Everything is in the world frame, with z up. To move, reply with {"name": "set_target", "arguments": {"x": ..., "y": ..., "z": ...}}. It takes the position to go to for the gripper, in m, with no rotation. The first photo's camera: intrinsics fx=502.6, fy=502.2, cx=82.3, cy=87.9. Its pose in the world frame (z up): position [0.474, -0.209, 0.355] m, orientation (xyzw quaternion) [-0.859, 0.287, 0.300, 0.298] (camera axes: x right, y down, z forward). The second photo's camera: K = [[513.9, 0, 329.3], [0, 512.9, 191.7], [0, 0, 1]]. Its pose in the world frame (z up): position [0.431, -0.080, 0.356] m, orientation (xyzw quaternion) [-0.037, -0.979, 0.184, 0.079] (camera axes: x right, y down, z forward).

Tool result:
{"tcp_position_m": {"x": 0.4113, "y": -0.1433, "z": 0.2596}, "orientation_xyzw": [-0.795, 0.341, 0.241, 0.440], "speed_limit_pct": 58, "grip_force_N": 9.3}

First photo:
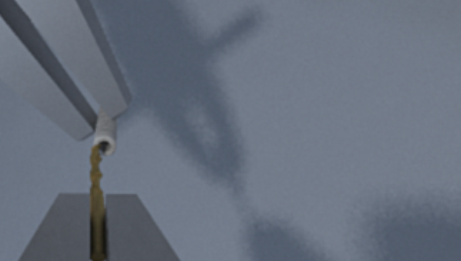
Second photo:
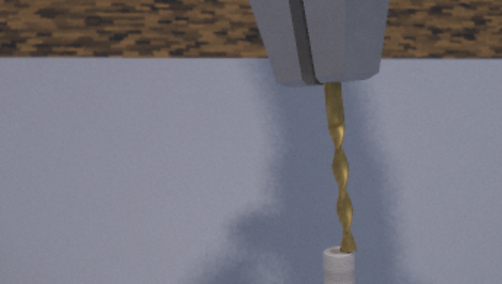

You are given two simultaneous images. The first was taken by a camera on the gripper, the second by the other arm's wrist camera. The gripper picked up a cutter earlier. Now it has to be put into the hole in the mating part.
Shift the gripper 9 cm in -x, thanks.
{"name": "set_target", "arguments": {"x": 0.3213, "y": -0.1433, "z": 0.2596}}
